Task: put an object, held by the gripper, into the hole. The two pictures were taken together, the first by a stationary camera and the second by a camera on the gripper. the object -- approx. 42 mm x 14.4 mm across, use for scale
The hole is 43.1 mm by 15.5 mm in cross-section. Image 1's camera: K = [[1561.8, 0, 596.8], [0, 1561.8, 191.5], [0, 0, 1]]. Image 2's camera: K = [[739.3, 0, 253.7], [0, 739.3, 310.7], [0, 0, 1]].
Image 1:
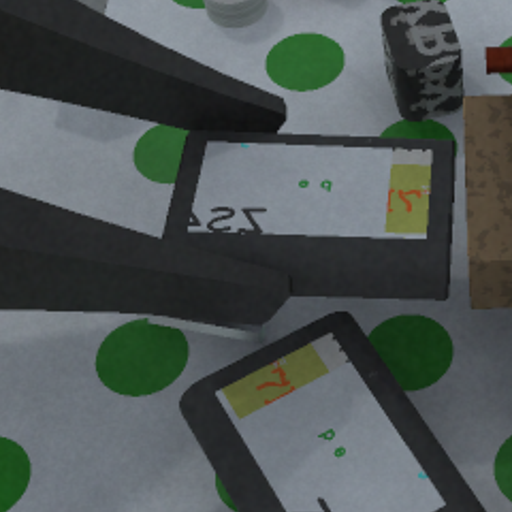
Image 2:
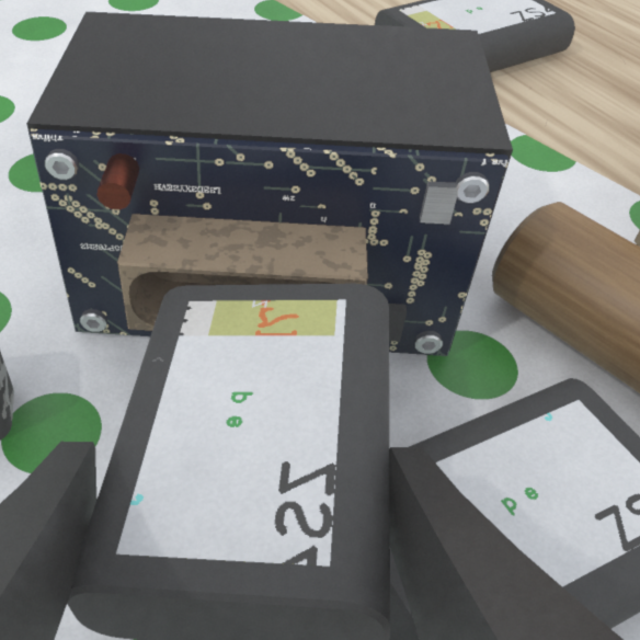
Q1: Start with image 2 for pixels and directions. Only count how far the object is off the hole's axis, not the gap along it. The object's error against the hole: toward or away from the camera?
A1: Toward
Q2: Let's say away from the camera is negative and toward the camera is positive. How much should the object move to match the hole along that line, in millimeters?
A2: -2.6 mm
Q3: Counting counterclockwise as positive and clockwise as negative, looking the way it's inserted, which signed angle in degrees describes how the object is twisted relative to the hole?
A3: 9°
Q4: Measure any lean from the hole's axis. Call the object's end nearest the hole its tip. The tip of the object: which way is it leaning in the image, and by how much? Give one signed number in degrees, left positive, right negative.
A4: -3°
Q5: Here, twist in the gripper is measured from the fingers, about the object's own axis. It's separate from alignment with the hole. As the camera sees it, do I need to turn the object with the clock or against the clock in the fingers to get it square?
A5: with
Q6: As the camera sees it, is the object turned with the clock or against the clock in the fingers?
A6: against
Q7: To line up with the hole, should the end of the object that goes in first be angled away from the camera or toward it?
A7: toward
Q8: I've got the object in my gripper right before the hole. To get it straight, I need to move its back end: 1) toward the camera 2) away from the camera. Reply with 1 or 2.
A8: 2
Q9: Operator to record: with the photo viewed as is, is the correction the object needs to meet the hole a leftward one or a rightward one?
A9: Leftward
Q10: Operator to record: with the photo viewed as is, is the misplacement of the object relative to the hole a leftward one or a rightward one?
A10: Rightward
